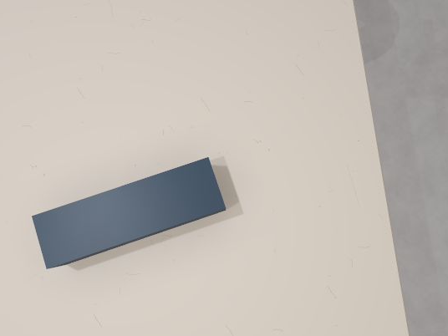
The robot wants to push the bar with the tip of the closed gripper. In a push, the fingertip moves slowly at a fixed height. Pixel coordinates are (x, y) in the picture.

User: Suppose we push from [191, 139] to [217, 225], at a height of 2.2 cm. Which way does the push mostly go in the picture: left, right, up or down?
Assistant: down

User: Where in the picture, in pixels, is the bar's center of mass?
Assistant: [134, 213]

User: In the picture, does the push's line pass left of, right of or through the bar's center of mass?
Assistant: Right of it

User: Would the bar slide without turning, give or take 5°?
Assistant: No.
